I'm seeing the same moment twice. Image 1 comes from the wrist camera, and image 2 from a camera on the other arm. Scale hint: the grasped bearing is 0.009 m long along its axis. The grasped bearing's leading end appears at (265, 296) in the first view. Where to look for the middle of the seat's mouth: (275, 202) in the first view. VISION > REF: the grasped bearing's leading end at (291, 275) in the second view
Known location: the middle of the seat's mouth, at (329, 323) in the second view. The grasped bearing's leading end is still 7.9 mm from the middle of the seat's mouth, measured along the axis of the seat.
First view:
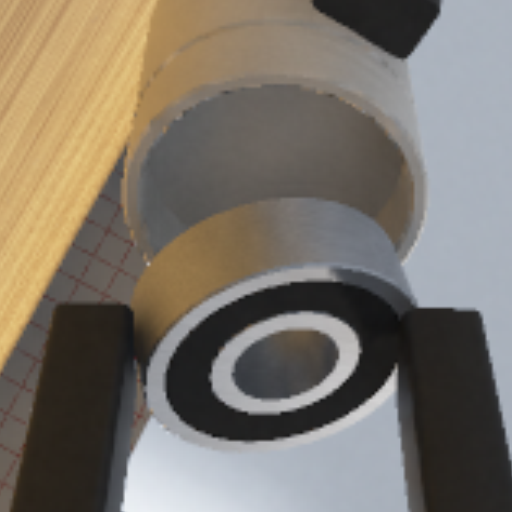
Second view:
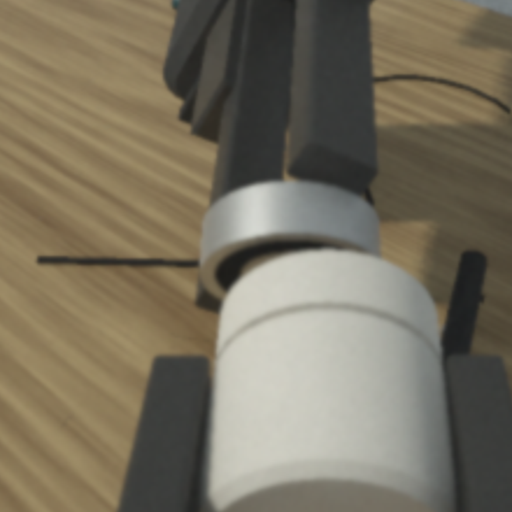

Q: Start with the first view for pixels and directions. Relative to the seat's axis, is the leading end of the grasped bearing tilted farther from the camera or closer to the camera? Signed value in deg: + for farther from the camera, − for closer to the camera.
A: -10
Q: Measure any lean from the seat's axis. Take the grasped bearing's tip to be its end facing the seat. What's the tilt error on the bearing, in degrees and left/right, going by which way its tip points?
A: 13° left
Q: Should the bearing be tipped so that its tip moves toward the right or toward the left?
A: Its tip should move toward the right.
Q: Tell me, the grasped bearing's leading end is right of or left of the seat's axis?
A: left
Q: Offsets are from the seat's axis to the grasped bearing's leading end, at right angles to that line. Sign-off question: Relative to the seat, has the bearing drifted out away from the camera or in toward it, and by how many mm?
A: Out away from the camera, 6.4 mm
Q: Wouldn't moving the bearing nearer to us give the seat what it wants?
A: Yes
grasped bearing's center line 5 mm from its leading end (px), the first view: (276, 333)
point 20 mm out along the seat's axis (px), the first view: (275, 328)
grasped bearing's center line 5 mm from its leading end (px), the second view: (291, 247)
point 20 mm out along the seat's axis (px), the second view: (329, 231)
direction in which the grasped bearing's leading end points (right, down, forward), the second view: [0.02, 0.82, -0.58]
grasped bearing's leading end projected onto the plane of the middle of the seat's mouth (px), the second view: (289, 314)
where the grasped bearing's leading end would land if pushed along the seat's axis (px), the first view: (265, 249)
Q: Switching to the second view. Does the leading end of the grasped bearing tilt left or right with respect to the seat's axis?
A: right
